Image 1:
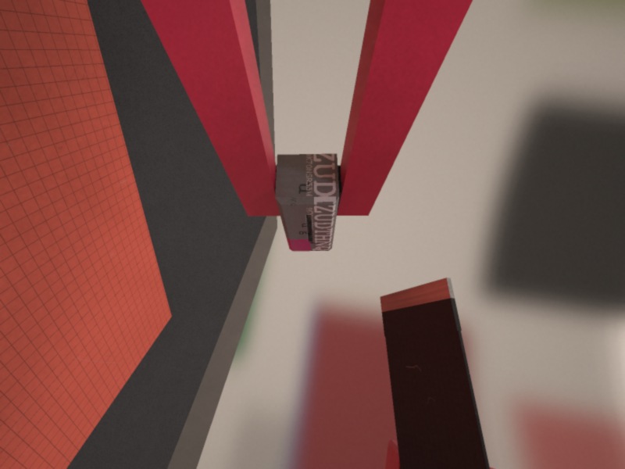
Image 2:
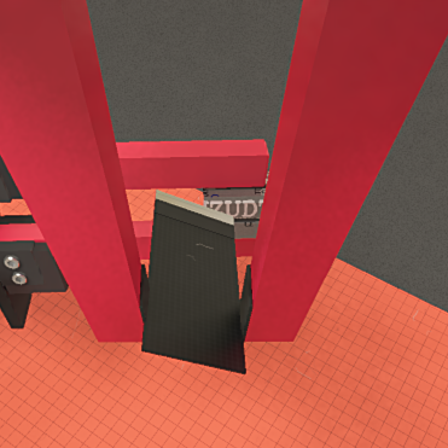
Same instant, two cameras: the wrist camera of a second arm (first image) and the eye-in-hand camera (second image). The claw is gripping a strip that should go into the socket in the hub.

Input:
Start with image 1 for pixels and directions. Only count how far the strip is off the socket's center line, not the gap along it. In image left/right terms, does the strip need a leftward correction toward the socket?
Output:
Yes
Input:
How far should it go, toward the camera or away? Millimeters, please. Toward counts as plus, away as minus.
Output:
-18.7 mm
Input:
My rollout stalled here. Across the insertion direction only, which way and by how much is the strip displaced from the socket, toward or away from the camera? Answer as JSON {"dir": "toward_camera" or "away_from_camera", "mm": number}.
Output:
{"dir": "toward_camera", "mm": 18.7}
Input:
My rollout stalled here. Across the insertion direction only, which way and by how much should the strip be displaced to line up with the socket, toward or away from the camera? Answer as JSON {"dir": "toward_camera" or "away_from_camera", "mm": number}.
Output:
{"dir": "away_from_camera", "mm": 18.7}
